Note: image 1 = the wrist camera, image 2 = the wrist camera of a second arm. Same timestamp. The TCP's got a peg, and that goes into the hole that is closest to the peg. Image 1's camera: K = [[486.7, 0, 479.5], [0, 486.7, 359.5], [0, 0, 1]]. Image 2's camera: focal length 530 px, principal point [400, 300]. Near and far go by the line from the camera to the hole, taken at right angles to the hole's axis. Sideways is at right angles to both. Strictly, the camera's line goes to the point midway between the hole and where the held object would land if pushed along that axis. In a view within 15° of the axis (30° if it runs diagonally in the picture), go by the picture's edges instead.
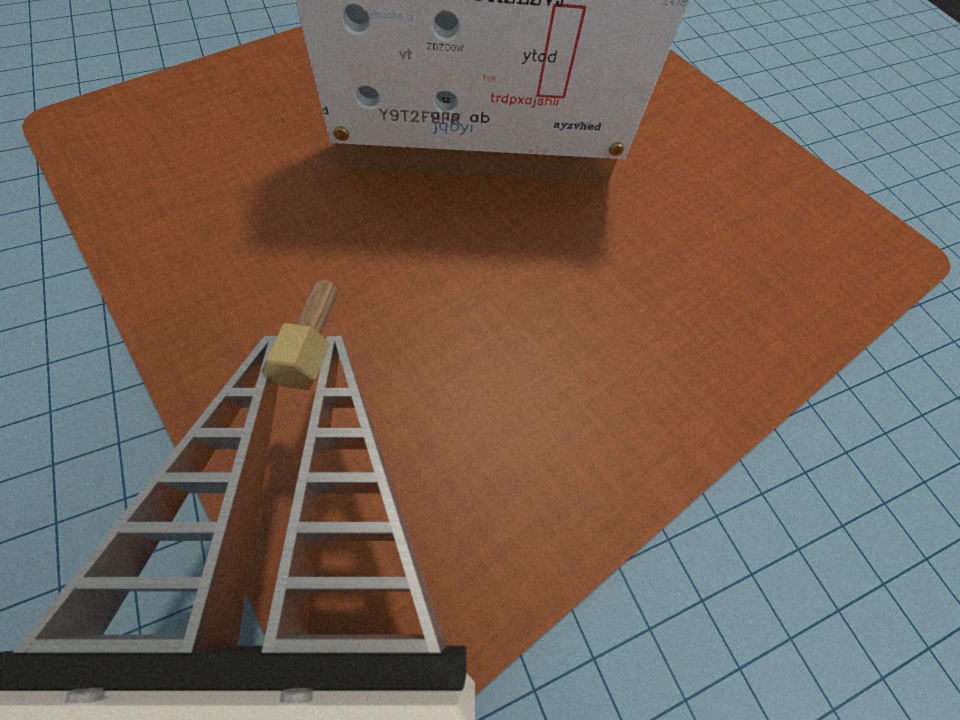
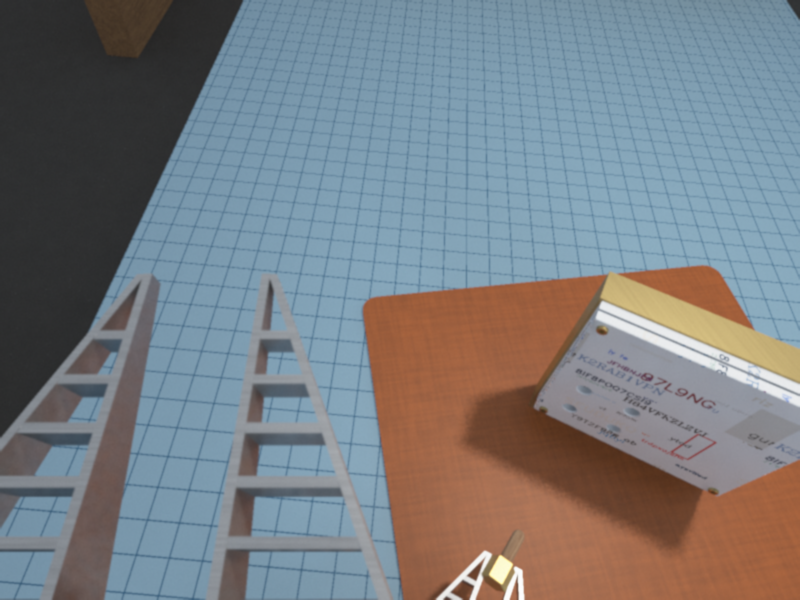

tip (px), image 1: [328, 283]
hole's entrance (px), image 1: [367, 97]
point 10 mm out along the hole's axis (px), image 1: [364, 116]
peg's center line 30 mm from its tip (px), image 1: [290, 371]
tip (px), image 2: [521, 531]
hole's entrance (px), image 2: [569, 408]
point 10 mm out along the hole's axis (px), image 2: [564, 421]
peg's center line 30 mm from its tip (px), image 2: [494, 580]
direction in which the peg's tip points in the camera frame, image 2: [0.58, -0.58, 0.57]
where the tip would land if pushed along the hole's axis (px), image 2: [565, 406]
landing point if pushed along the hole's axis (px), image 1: [360, 97]

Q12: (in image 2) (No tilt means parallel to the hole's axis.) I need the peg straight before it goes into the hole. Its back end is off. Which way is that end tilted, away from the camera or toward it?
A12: Toward the camera.

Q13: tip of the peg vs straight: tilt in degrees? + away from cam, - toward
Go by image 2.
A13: +8.2°

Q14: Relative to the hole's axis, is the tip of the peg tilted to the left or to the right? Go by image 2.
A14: right

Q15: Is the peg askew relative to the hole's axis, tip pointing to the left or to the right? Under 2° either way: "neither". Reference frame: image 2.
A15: right

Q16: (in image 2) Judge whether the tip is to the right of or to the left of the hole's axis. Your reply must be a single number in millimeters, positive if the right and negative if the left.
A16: -2.5

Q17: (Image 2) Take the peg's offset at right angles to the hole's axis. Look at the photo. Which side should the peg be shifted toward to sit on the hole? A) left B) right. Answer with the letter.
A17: B

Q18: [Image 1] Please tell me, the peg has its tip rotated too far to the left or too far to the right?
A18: Too far to the right.

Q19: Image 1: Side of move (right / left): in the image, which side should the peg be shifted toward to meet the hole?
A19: Right

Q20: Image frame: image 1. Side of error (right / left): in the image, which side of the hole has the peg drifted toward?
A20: Left
